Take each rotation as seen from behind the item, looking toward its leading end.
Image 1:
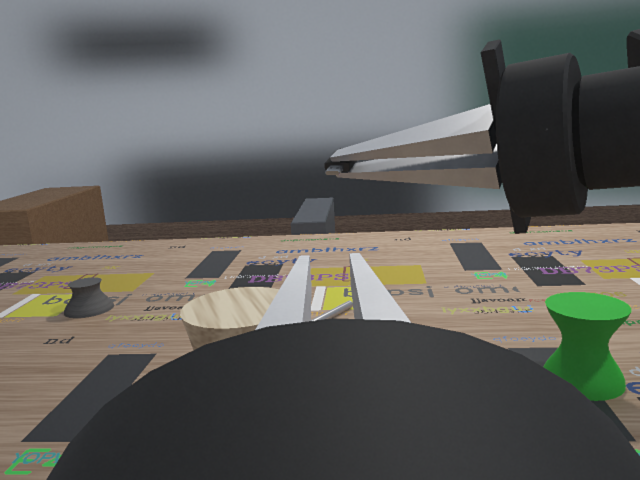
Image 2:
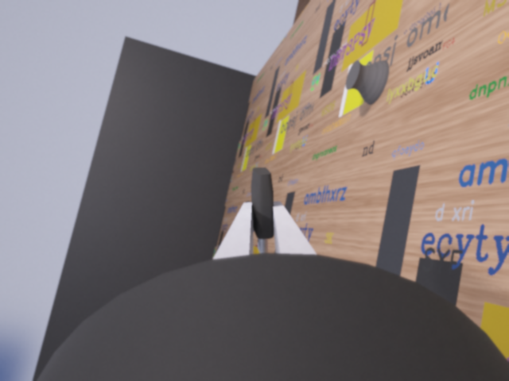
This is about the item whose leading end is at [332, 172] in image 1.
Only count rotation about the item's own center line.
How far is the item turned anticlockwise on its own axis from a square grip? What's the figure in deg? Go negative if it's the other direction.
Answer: 8.6
